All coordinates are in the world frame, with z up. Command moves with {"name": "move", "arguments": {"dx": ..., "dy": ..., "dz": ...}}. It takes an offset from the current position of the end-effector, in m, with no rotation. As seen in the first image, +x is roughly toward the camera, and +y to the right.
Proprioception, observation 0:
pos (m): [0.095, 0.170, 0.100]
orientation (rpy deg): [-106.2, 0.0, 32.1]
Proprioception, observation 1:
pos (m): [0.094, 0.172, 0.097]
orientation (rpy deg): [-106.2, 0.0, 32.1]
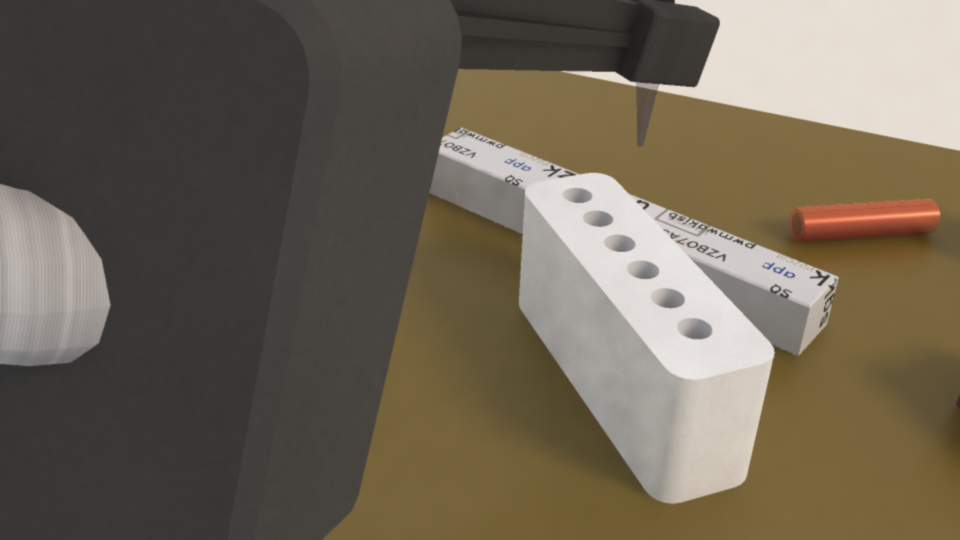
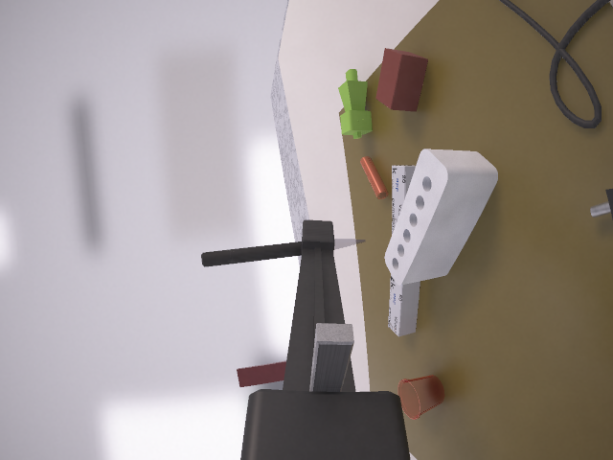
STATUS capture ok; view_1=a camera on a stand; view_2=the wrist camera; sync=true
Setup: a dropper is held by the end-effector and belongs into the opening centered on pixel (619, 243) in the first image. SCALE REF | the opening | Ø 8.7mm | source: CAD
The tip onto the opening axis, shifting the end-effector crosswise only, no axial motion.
{"name": "move", "arguments": {"dx": 0.009, "dy": -0.004, "dz": 0.000}}
